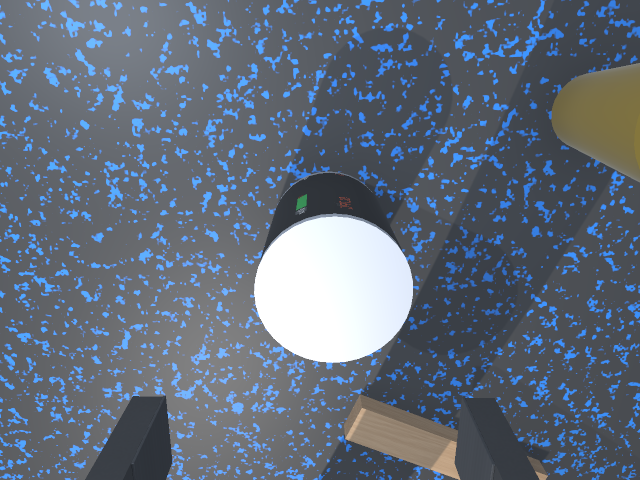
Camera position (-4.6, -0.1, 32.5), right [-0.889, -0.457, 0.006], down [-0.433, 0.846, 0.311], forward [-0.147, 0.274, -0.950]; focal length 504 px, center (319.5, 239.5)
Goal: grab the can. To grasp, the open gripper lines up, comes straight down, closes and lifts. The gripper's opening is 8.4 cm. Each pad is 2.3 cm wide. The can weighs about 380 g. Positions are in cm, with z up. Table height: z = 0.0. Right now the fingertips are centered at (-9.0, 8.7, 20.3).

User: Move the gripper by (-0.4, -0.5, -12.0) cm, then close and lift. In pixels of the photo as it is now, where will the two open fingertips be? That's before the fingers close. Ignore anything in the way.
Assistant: (246, 269) and (408, 270)

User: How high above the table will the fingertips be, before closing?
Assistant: 8.2 cm

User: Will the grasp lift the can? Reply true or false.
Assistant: true

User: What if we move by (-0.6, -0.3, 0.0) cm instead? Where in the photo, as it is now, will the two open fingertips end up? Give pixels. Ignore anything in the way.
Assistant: (191, 430) and (479, 431)

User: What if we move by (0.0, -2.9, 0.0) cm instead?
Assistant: (208, 351) and (513, 353)

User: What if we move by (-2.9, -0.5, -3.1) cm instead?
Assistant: (275, 390) and (511, 391)

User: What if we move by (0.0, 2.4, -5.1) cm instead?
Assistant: (181, 389) and (391, 390)
